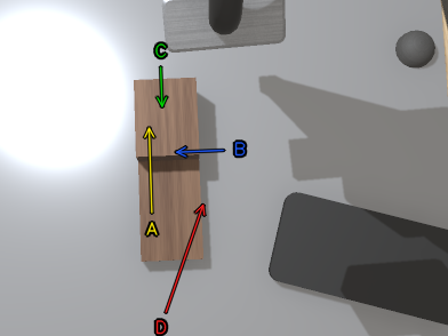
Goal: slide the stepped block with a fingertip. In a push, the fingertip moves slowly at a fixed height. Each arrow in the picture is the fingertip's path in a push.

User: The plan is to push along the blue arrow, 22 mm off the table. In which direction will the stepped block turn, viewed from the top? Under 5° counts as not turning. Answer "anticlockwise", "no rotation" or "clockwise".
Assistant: no rotation
